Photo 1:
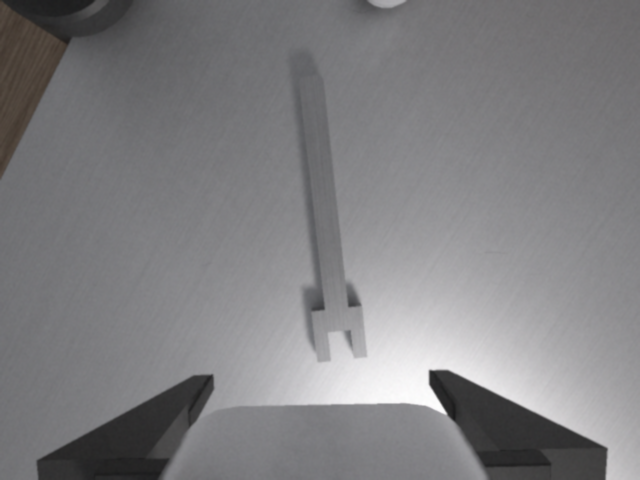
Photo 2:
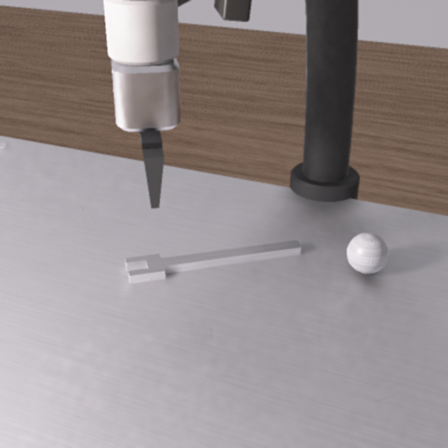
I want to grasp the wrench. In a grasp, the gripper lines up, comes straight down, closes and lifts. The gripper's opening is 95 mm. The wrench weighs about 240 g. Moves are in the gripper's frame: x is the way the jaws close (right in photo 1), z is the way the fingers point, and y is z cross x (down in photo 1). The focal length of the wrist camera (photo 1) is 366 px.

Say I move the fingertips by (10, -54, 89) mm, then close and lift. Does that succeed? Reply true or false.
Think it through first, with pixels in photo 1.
Open fingertips: (262, 240) and (403, 237)
Their height above the table: 6 mm
Way in: clear.
The fingers overlap it by 3 mm from their tips.
Width at the pads: 15 mm
Once gripped, the pads press on it about 5° from head-on.
Weight: about 240 g
Center of mass: (328, 236), 2 mm horizontally from the middle of where it's gripped
The pads can hold that.
Answer: true

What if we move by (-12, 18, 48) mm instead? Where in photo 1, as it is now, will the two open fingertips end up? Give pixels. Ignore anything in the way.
(218, 371) and (382, 368)

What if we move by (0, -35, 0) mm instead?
(210, 305) and (429, 300)

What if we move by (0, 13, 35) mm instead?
(233, 372) and (408, 368)

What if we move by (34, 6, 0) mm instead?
(290, 392) and (503, 387)

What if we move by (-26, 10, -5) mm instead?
(151, 410) and (372, 406)

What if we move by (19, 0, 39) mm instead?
(268, 346) and (440, 342)

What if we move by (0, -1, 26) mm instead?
(228, 354) and (413, 350)

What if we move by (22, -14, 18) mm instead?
(267, 335) and (461, 330)
